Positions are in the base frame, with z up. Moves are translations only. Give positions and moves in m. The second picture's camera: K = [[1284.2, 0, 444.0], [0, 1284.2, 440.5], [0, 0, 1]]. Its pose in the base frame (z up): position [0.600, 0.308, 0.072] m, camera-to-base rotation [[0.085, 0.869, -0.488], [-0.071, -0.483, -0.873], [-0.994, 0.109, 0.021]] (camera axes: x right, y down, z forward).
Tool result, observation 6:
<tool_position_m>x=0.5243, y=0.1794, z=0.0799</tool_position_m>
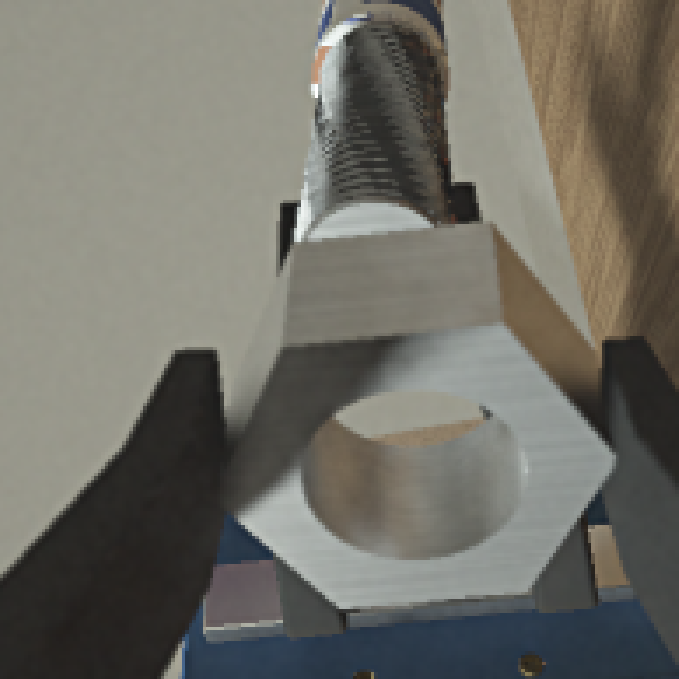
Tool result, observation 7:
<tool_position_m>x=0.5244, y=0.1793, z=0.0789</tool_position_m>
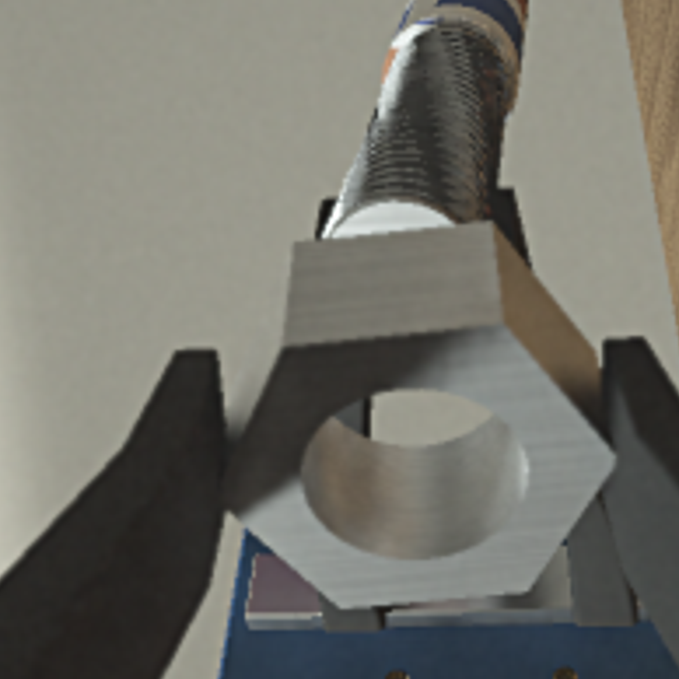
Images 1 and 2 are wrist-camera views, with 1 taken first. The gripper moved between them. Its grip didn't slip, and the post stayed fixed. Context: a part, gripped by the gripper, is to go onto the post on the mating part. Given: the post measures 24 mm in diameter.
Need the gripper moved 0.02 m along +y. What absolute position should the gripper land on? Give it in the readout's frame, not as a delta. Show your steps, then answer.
Now at x=0.5244, y=0.1793, z=0.0789
Move by x=0.0000, y=0.0200, z=0.0000
x: 0.5244 + 0.0000 = 0.5244
y: 0.1793 + 0.0200 = 0.1993
z: 0.0789 + 0.0000 = 0.0789
=> x=0.5244, y=0.1993, z=0.0789
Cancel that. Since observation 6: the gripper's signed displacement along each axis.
x=0.0001, y=-0.0001, z=-0.0010
